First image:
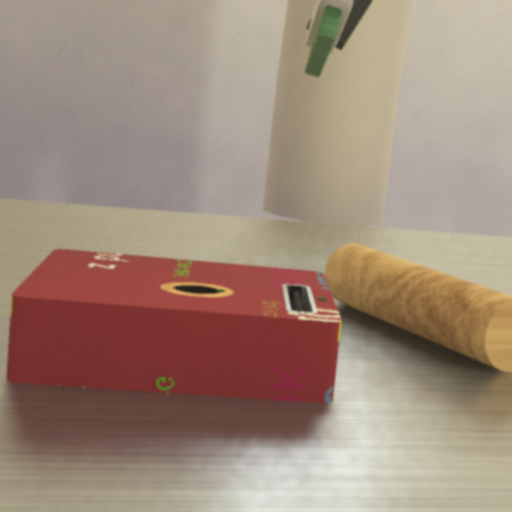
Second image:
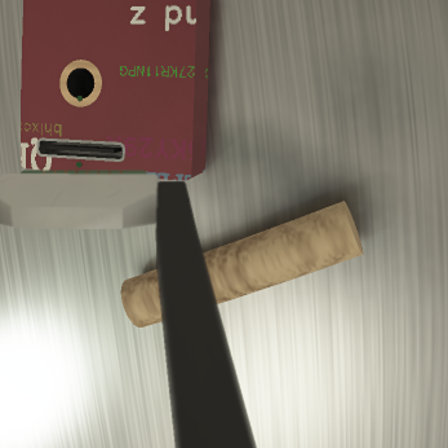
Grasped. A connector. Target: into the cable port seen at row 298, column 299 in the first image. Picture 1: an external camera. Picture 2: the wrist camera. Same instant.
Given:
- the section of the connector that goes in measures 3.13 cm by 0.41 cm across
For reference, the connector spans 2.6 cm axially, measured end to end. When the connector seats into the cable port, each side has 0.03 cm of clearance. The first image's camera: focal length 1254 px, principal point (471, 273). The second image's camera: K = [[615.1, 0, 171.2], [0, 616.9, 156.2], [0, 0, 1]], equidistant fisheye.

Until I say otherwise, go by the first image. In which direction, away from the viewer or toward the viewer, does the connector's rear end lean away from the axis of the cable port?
Away
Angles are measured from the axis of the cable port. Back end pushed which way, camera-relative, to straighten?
Toward the camera.
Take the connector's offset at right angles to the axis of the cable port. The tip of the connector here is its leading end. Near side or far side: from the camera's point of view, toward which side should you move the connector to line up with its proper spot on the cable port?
Near side
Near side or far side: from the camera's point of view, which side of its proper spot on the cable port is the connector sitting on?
Far side
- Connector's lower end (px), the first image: (318, 57)
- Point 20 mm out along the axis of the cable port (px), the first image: (307, 211)
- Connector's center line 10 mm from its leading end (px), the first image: (328, 19)
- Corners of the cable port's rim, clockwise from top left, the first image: (286, 284), (305, 286), (313, 313), (291, 311)
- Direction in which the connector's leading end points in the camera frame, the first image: [-0.23, 0.96, -0.19]
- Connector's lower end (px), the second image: (83, 178)
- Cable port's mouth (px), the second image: (79, 149)
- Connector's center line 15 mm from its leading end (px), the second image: (74, 199)
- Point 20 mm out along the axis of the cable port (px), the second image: (51, 155)
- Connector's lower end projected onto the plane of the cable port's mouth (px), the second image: (155, 156)
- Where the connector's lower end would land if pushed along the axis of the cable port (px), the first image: (297, 277)
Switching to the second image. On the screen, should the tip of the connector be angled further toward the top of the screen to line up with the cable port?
No
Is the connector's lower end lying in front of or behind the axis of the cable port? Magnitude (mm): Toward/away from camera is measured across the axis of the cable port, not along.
26.6 mm in front
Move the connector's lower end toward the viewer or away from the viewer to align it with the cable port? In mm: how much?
26.6 mm away
